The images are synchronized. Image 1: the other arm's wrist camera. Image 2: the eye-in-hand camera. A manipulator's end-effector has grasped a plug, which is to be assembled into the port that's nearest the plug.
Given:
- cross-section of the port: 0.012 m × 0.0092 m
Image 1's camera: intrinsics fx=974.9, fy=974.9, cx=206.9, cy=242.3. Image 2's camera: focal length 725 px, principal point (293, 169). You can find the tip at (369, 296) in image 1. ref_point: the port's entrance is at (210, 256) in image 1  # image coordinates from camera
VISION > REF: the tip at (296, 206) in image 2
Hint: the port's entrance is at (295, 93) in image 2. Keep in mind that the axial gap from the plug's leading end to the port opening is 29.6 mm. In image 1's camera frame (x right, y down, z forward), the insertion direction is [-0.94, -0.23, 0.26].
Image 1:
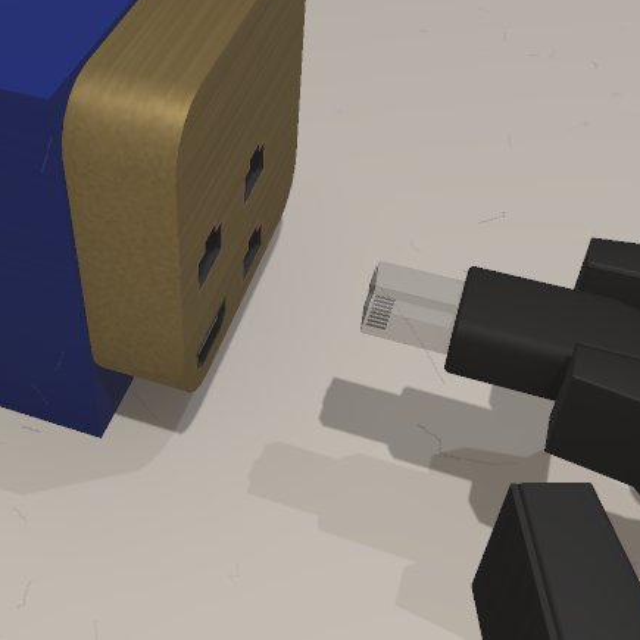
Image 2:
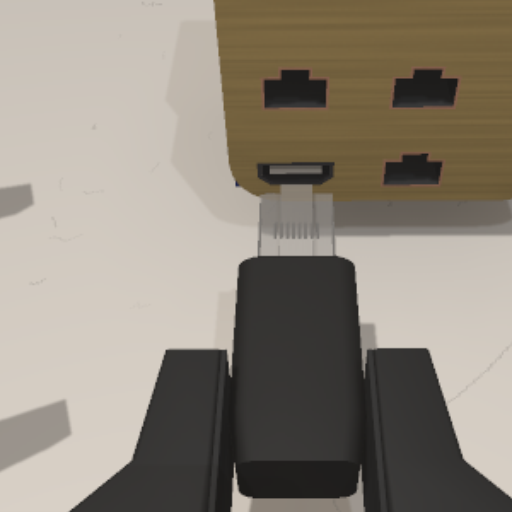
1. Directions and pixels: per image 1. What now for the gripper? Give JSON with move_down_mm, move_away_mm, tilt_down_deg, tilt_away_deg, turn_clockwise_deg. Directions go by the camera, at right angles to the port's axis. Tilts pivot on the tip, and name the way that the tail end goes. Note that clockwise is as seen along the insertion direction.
{"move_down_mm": 0.0, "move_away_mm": -0.1, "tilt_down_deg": 0, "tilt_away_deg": 0, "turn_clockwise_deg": 0}
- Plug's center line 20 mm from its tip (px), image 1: (486, 325)
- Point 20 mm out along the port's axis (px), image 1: (316, 282)
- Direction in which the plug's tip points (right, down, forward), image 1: [-0.94, -0.23, 0.27]
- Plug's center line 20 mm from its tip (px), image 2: (296, 308)
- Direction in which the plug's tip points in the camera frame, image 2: [0.00, -0.70, 0.72]
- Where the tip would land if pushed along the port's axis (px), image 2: (295, 94)
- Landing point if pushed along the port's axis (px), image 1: (210, 256)
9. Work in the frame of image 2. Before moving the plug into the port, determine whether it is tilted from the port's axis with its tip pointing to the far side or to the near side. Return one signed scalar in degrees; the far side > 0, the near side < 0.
0
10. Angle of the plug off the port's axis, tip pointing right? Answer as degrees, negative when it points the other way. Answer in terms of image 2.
0
